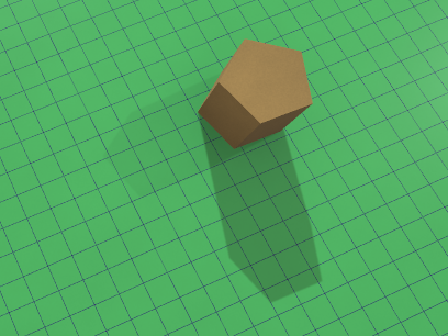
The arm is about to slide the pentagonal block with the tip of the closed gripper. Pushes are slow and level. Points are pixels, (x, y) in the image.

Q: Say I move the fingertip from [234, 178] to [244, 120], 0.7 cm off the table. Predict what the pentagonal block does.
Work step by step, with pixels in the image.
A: In the image, it goes mostly up.
The center of mass is at [253, 95]. Projected to the push's height, it's at [246, 103].
The push's line passes through the center of mass.
Pushing up, through the center of mass, slides it with almost no turn.
Answer: It slides along with almost no turn.
